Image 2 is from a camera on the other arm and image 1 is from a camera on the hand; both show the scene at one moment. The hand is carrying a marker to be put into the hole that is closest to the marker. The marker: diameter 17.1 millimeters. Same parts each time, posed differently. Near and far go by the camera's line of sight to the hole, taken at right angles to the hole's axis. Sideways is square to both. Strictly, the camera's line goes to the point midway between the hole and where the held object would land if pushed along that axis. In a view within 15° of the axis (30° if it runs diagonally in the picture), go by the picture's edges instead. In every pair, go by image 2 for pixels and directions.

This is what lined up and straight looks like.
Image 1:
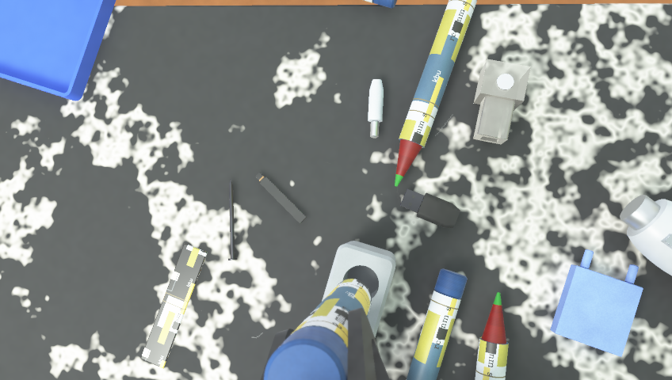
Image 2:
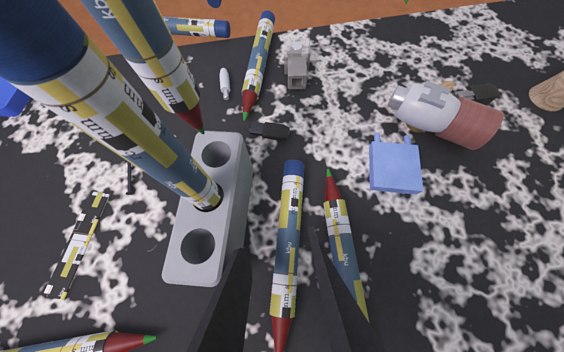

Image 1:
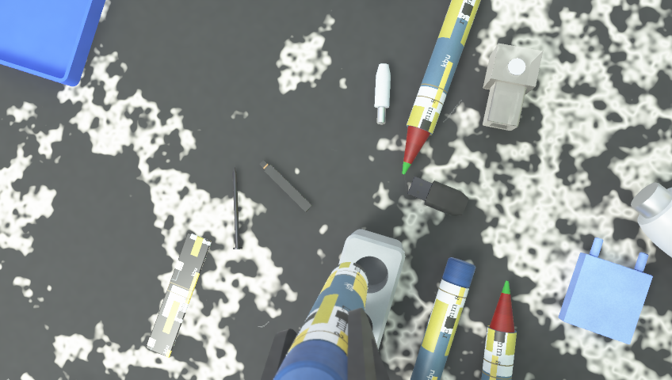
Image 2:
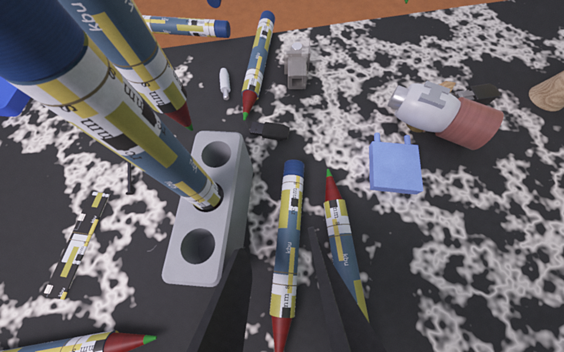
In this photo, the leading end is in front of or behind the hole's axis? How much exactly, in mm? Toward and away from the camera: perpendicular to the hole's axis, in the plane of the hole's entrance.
8.4 mm behind
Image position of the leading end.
[191, 129]
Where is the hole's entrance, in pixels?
[216, 154]

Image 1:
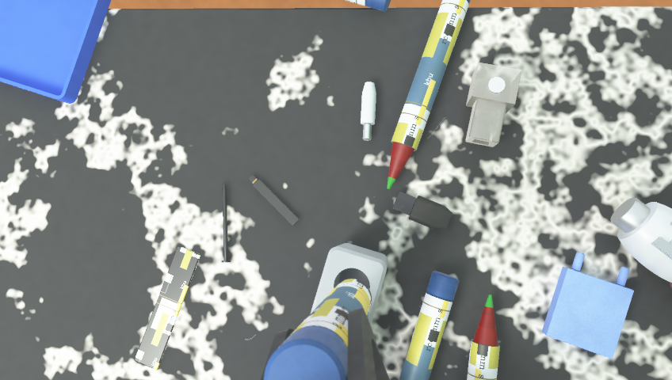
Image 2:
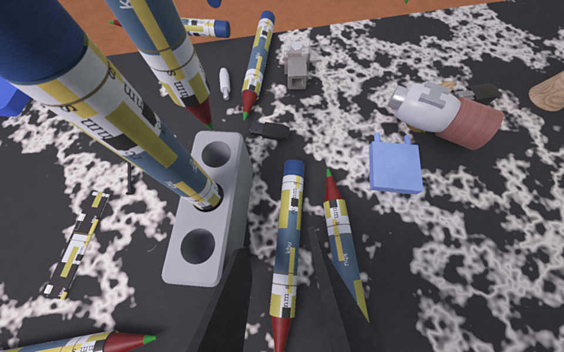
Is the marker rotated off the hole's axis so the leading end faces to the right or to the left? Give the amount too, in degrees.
0.0°
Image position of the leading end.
[211, 128]
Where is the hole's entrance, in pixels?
[216, 154]

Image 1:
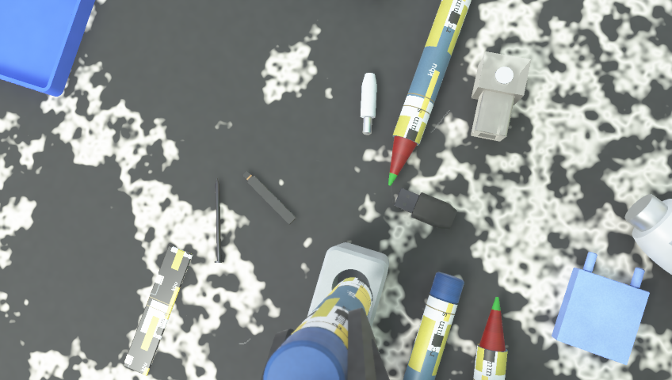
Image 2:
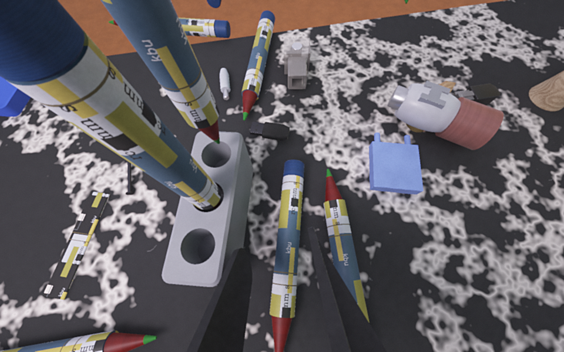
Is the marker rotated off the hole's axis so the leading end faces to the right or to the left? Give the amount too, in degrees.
0.3° right
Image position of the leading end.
[218, 142]
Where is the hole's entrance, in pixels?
[216, 154]

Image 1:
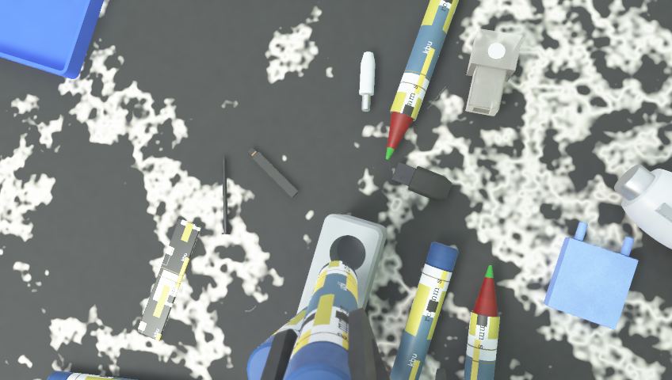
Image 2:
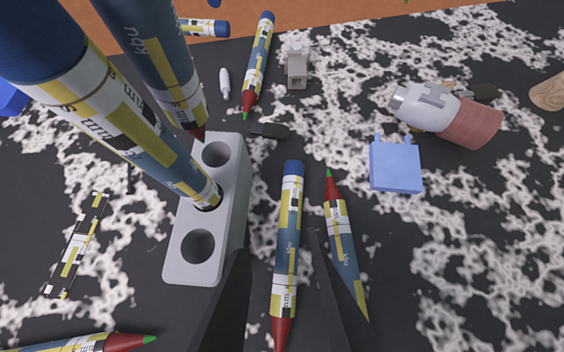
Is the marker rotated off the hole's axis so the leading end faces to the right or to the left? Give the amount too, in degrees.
3.9° left
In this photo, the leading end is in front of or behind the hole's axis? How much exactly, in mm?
4.2 mm in front
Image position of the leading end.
[203, 142]
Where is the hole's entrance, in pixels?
[216, 154]
